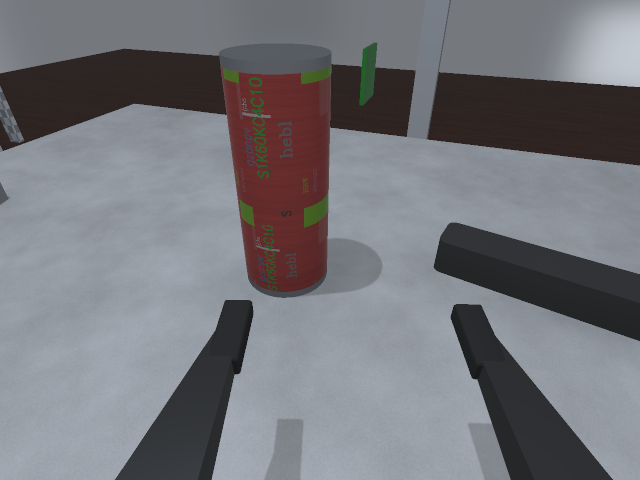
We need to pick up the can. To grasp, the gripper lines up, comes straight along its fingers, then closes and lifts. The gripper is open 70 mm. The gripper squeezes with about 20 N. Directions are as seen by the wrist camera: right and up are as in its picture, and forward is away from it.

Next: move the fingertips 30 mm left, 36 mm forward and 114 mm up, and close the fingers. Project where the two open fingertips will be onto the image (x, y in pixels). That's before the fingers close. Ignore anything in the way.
[201, 38] and [357, 40]

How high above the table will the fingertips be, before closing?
140 mm

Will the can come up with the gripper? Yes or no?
No

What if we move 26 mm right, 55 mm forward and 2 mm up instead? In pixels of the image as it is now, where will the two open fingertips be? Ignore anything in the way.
[325, 284] and [467, 287]

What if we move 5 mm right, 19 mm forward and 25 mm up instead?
[274, 237] and [448, 240]

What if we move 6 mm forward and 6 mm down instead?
[255, 319] and [446, 323]

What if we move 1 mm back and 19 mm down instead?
[252, 360] and [452, 364]

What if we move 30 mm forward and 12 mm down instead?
[265, 322] and [427, 325]

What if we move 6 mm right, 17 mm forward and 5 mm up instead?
[275, 285] and [451, 289]

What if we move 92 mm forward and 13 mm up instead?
[280, 258] and [398, 260]

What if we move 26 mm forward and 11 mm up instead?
[264, 269] and [430, 272]
